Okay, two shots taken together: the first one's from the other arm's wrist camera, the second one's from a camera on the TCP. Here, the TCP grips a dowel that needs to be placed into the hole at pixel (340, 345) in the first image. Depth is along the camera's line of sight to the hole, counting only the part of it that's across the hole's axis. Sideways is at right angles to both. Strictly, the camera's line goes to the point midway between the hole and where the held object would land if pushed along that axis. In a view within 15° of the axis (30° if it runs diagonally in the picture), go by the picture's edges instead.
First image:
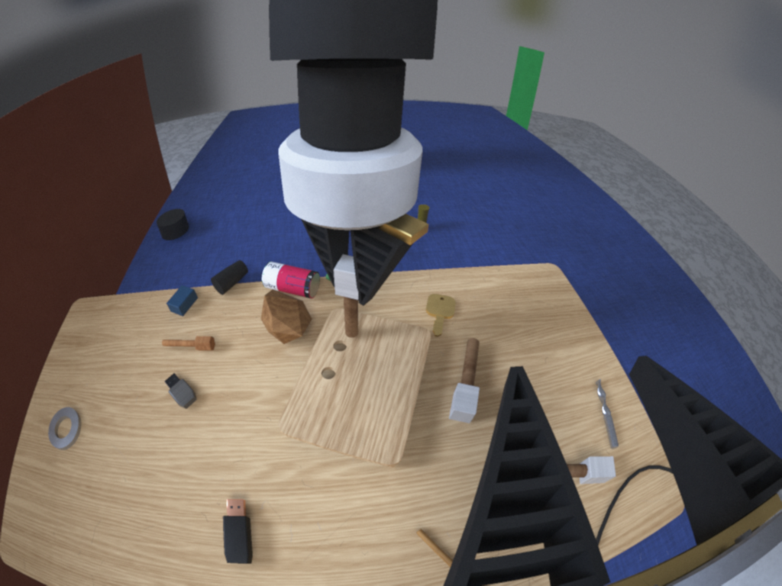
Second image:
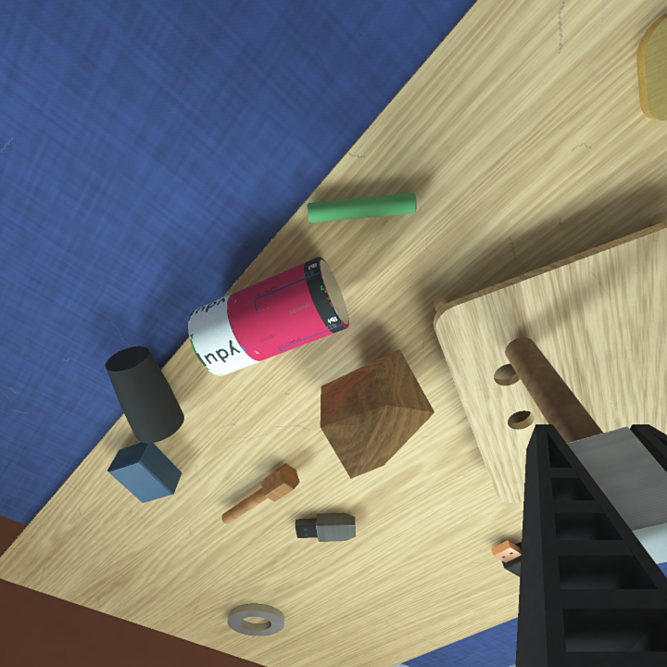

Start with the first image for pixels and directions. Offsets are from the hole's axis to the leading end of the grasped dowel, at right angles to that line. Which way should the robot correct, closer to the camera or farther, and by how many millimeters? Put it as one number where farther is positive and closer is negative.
-10.0 mm
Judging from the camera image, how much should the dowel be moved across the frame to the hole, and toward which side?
9.9 mm toward the left
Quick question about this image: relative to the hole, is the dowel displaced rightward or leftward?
It's displaced rightward.
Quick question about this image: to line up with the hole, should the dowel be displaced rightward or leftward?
It should be displaced leftward.
